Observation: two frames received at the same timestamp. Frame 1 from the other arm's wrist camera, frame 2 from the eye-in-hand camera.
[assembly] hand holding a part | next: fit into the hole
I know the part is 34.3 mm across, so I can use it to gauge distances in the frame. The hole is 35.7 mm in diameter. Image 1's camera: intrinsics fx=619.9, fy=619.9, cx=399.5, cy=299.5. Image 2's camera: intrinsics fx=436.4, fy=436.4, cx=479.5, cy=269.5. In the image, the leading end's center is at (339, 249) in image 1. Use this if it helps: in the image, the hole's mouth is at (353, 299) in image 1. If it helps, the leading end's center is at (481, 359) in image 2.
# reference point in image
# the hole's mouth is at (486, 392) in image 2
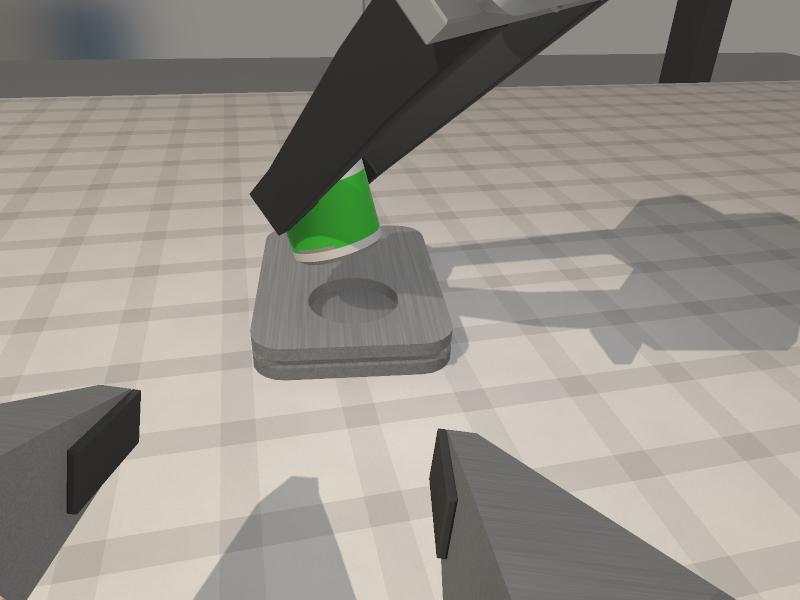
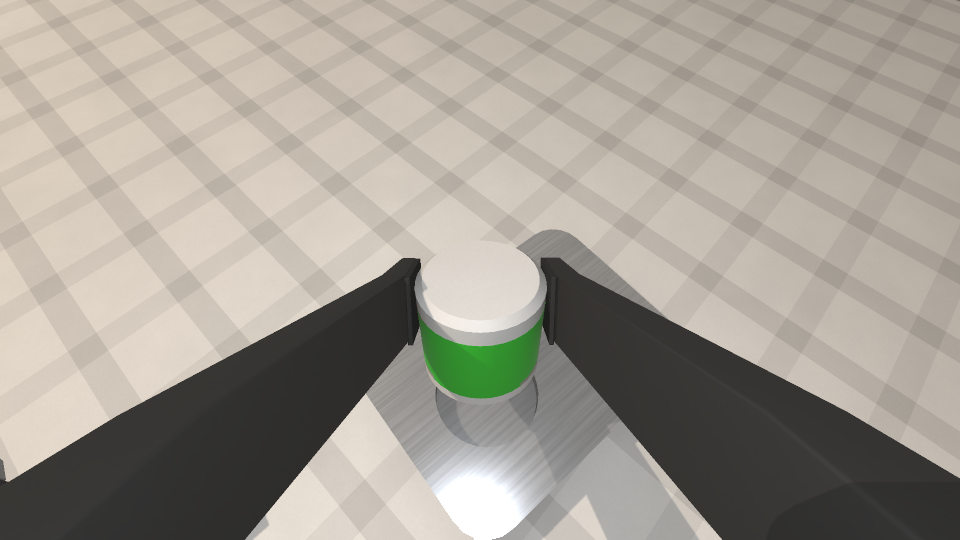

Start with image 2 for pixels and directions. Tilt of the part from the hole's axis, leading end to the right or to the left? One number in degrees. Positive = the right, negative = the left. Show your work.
Leading end at (481, 359)
30 mm back along its center line: (480, 289)
If it were straight, that would be at (483, 319)
The difference has a component of 5.0 px to the left
At about 3.89 px/mm, that's 5.0 / 3.89 = 1.3 mm
Its top leans asin(1.3 / 30) = 2° that way, so its leading end points to the right
=> 2
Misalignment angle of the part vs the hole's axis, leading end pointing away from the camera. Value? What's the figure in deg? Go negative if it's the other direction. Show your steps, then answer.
Leading end at (481, 359)
30 mm back along its center line: (480, 289)
If it were straight, that would be at (483, 319)
The difference has a component of 32.2 px further from the camera
At about 3.5 px/mm, that's 32.2 / 3.5 = 9.2 mm
Its top leans asin(9.2 / 30) = 18° that way, so its leading end points nearer to the camera
=> -18
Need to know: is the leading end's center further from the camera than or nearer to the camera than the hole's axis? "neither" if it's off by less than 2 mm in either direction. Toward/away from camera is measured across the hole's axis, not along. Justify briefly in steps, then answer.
Image 2: leading end at (481, 359), hole at (486, 392)
Image 1: leading end at (339, 249), hole at (353, 299)
Let g be the gap along the axis, d the offset away from image 2's camera, and s the offset to the right in image 2
s ≈ -2.7 mm
In image 2 it looks 9.7 mm out along the axis: 0.26 g + 0.97 d + 0.03 s = 9.7
In image 1 it looks 18.9 mm out along the axis: 0.86 g + 0.34 d + 0.38 s = 18.9
Solving: g = 21.5 mm, d = 4.3 mm
=> further
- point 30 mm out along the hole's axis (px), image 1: (352, 230)
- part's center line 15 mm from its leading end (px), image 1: (328, 212)
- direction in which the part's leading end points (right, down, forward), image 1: [0.24, 0.90, 0.36]
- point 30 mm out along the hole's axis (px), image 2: (489, 364)
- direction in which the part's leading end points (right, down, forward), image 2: [0.01, 0.75, 0.66]
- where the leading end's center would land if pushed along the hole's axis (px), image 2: (480, 379)
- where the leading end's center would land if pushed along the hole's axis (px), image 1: (340, 298)
